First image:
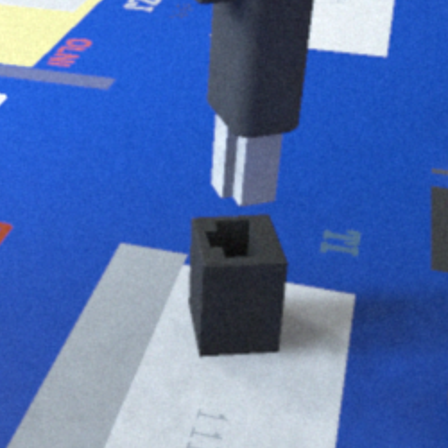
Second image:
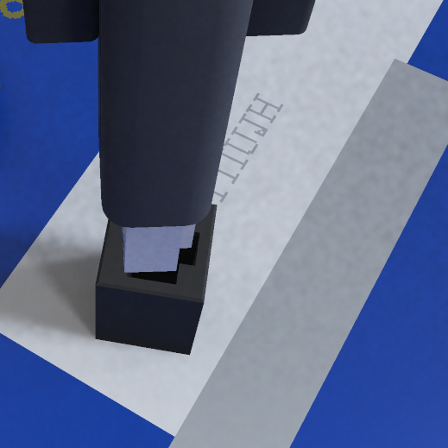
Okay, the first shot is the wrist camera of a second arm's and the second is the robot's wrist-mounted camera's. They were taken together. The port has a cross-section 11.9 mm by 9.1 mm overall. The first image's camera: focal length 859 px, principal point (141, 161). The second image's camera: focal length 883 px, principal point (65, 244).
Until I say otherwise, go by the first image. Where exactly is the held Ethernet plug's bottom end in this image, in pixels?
(244, 187)
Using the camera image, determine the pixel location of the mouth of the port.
(238, 238)
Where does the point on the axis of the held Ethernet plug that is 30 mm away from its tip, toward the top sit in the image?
(259, 33)
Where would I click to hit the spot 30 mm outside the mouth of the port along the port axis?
(248, 88)
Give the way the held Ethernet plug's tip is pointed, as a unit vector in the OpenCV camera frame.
[-0.01, 0.85, 0.52]
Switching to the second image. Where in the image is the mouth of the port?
(157, 242)
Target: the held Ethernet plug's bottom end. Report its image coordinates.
(147, 233)
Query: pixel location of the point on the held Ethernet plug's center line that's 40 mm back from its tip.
(167, 15)
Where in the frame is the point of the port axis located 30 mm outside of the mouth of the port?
(173, 119)
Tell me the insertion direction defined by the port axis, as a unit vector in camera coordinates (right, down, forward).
[0.03, 0.46, 0.89]
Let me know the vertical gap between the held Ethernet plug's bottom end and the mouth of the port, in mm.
8.7 mm
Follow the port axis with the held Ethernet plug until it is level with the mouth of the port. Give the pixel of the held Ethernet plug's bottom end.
(144, 262)
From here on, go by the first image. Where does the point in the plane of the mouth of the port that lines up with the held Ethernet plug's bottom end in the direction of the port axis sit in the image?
(242, 227)
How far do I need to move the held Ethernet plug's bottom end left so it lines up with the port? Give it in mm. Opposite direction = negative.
0.6
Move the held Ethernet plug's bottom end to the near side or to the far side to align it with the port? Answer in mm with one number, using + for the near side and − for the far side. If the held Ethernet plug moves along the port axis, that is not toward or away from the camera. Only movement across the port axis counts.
3.6
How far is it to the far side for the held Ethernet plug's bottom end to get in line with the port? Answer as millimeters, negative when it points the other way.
-3.6
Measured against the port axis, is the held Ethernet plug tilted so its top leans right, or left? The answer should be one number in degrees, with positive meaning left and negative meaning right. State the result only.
-1
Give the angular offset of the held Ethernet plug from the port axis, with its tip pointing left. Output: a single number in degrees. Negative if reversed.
1
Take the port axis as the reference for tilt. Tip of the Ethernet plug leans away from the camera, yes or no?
Yes
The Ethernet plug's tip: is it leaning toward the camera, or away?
away
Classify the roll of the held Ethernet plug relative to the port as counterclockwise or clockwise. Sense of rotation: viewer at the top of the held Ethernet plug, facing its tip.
Counterclockwise
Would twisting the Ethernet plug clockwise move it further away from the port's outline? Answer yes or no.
No
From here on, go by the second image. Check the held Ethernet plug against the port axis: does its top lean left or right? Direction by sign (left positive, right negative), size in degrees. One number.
1
